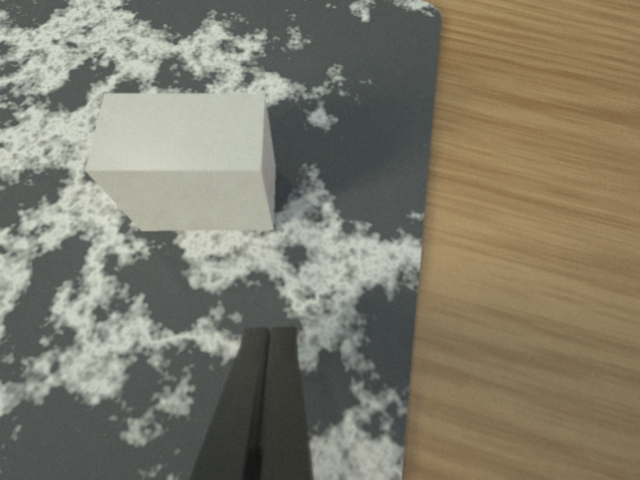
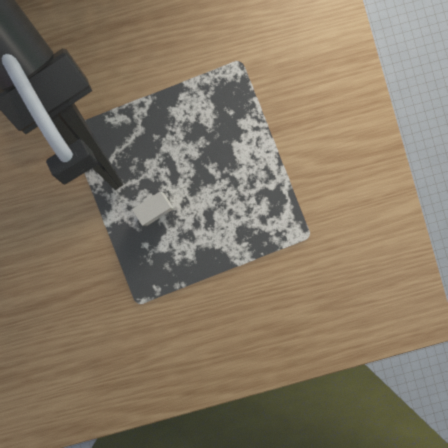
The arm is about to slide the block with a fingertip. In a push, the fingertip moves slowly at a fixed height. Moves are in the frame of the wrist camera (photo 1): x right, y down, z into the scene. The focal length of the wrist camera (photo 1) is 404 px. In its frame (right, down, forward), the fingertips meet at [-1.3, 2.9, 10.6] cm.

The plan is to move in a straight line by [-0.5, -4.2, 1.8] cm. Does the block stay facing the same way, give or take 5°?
No.

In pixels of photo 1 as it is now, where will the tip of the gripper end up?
[263, 196]

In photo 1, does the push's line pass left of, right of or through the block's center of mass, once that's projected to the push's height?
Right of it

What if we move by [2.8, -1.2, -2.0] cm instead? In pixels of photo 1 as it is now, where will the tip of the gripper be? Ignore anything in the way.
[393, 319]

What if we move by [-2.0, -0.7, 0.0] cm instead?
[194, 324]
